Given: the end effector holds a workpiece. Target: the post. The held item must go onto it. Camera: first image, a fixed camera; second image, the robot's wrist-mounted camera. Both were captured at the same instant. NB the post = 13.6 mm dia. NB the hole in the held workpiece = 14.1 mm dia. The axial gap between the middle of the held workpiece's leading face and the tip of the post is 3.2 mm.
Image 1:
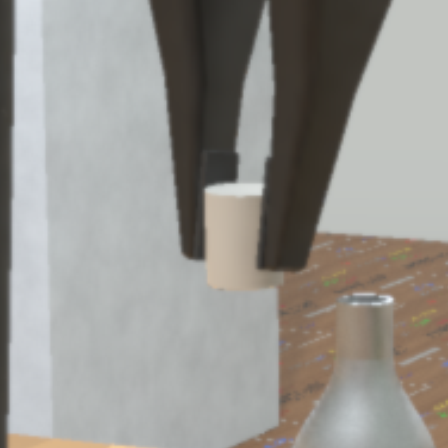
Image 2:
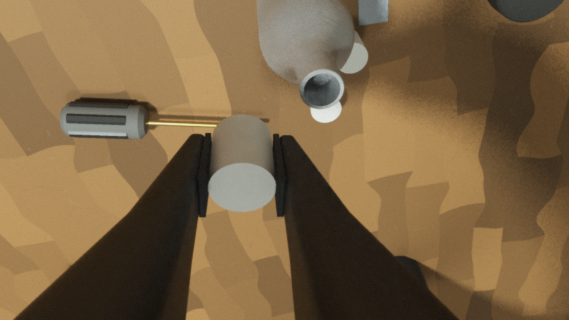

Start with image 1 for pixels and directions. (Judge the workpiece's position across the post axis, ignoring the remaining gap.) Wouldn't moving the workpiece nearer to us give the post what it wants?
Yes
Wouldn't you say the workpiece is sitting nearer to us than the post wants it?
No
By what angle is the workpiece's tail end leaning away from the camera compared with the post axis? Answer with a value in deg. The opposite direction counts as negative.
-2
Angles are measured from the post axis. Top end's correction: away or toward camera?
away
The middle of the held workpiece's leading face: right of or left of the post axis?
left
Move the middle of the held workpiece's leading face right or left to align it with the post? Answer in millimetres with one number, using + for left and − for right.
-28.3
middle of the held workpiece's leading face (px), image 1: (245, 283)
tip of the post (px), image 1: (364, 299)
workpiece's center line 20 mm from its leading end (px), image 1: (243, 200)
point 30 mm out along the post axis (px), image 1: (365, 173)
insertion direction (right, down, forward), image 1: [-0.01, 0.97, 0.24]
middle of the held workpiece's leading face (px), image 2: (241, 138)
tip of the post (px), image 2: (322, 90)
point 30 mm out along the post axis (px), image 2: (339, 150)
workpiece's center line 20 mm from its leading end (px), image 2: (242, 182)
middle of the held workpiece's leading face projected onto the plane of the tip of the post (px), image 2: (242, 132)
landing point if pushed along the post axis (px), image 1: (245, 296)
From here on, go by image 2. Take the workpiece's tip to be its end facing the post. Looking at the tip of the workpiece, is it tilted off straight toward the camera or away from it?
Toward
